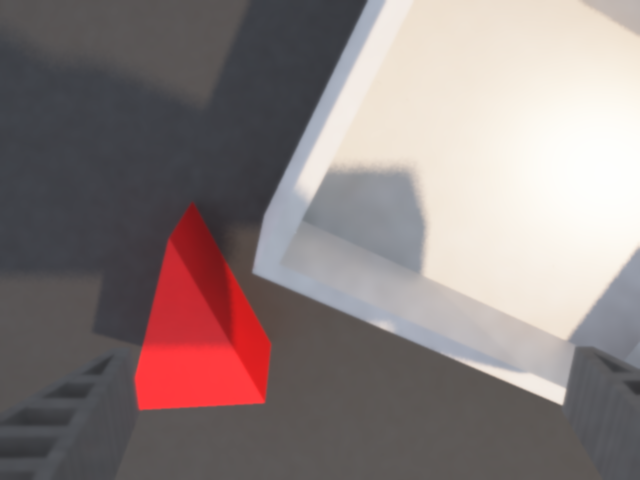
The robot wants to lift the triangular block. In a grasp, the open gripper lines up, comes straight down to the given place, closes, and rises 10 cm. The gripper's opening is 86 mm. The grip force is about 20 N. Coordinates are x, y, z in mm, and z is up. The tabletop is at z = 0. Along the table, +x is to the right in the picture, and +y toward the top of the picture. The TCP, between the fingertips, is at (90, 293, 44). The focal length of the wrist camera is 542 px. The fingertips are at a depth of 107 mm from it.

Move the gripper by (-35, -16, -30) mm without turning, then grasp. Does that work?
Yes.
